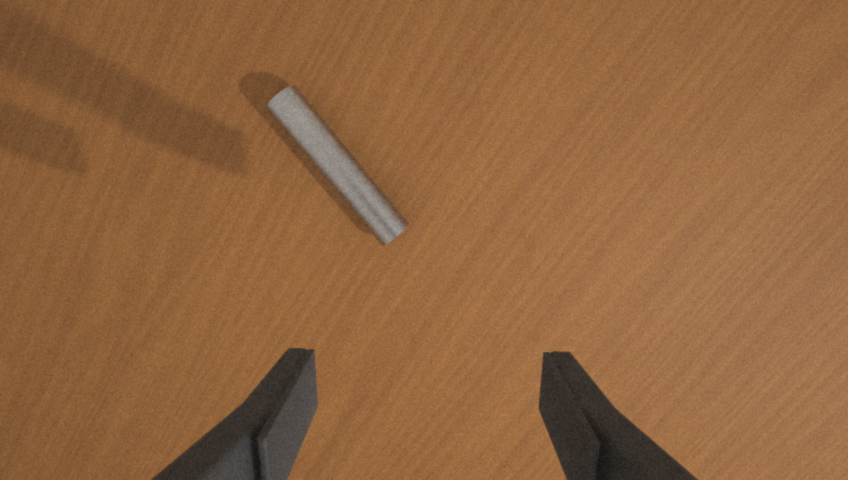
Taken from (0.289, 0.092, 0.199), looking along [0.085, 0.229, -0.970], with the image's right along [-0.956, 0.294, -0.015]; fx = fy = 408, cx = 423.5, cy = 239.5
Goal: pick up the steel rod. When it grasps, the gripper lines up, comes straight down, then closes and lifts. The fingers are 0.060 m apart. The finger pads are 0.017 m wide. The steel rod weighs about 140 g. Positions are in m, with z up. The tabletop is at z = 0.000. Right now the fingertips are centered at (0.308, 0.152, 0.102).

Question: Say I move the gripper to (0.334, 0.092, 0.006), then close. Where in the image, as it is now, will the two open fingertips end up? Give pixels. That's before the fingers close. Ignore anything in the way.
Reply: (276, 165) and (403, 166)

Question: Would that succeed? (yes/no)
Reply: yes

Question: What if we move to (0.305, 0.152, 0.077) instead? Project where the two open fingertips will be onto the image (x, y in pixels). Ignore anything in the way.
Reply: (345, 331) and (529, 333)

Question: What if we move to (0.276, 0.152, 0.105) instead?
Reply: (431, 350) and (666, 353)
